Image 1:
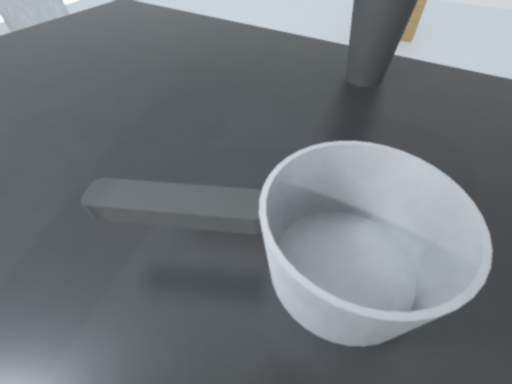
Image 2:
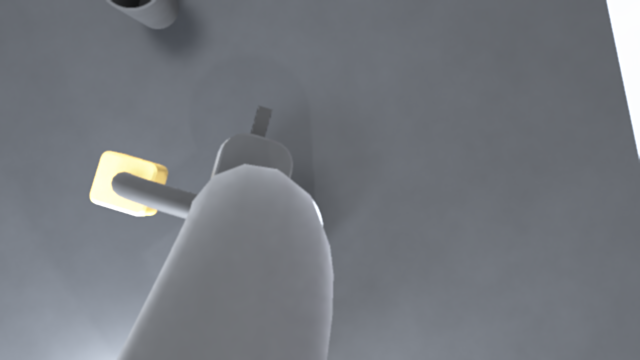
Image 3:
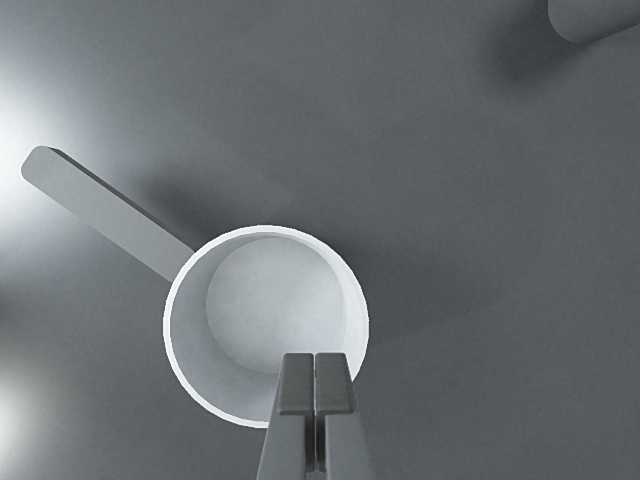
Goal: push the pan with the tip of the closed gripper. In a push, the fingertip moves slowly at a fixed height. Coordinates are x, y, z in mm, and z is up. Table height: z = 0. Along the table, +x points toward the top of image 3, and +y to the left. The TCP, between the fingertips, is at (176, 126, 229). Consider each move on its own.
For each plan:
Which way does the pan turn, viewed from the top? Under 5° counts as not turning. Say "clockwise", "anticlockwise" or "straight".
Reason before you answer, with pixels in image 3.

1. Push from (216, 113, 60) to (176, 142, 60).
Center of mass: (263, 307)
Path: (335, 206) to (284, 278)
Looking along the push, its line passes 1 mm right of the center of mass.
That leaves almost no lever to turn it.
Answer: straight

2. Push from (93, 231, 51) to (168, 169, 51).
Center of mass: (263, 307)
Path: (134, 416) to (238, 291)
Looking along the push, its line passes 18 mm left of the center of mass.
Pushing on the left turns it clockwise.
Answer: clockwise
